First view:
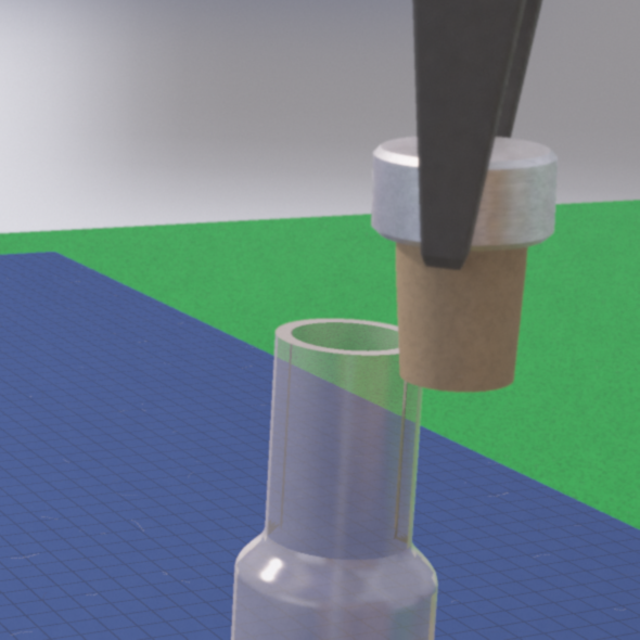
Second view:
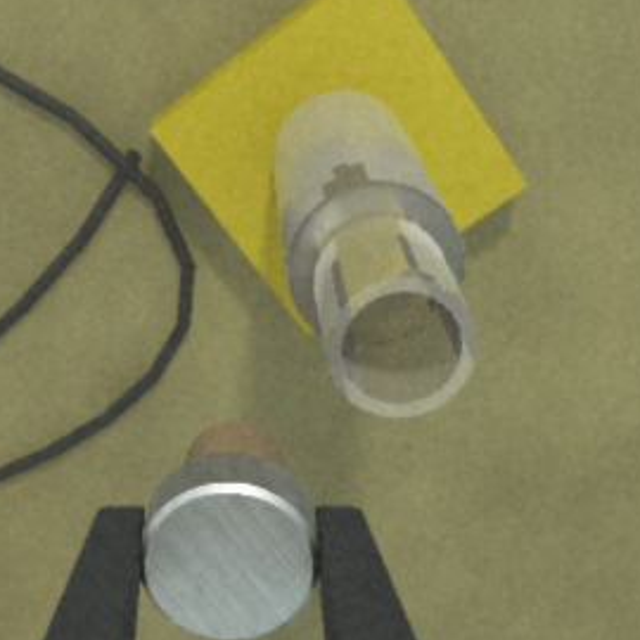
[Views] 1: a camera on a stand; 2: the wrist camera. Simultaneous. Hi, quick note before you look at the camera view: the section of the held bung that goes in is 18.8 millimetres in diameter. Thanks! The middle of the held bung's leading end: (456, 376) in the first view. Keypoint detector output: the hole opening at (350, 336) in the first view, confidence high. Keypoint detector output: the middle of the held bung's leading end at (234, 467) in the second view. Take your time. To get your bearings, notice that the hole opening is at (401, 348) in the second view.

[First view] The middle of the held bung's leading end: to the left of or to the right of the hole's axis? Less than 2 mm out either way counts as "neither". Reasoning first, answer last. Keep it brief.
Tip at (456, 376), hole at (350, 336)
Gap along the axis ≈ 2.3 mm
Pushed straight in, it lands at (455, 390)
Its miss has a component of 108.3 px right
Scale that way ≈ 6.42 px/mm
Offset = 108.3 / 6.42 = 16.9 mm
Final answer: Right
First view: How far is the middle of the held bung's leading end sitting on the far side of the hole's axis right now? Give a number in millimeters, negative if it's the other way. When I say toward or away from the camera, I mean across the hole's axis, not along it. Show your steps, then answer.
The first view: tip at (456, 376), hole at (350, 336)
The second view: tip at (234, 467), hole at (401, 348)
Let g be the gap along the axis, d the offset away from the first view's camera, and s the offset to the right in the first view
s ≈ 16.9 mm
In the first view it looks -4.8 mm out along the axis: 0.97 g + 0.23 d - 0.01 s = -4.8
In the second view it looks -32.6 mm across the axis (right is positive): 0.98 d - 0.21 s = -32.6
Solving: g = 2.3 mm, d = -29.6 mm
Final answer: -29.6
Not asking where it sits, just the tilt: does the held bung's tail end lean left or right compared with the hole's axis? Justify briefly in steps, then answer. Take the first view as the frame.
Tip at (456, 376)
10 mm back along its center line: (458, 311)
If it were straight, that would be at (461, 311)
The difference has a component of 2.4 px left
At about 6.88 px/mm, that's 2.4 / 6.88 = 0.3 mm
Its tail end leans asin(0.3 / 10) = 2° that way, so its tip points right
Final answer: Left
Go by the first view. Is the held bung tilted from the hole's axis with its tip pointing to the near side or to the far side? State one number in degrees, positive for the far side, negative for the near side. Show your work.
If it were straight, the held bung would be seen about 76° from end-on
It's seen about 74° from end-on
Its tail end leans 76 - 74 = 2° to the near side, so its tip points to the far side
Final answer: 2
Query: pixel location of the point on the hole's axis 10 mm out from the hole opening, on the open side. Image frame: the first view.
(353, 277)
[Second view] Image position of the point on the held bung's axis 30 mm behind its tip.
(229, 552)
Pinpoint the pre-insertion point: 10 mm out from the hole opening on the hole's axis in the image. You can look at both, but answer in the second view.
(409, 372)
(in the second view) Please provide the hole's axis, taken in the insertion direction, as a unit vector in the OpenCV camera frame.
[0.00, -0.42, 0.91]
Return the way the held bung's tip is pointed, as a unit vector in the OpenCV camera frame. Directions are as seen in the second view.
[0.03, -0.39, 0.92]
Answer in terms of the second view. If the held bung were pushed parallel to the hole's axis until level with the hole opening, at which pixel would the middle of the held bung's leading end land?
(234, 461)
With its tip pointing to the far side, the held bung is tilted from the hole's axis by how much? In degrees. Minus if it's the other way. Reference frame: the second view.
2
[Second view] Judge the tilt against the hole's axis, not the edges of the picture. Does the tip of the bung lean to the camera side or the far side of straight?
It leans to the far side, by 2°.
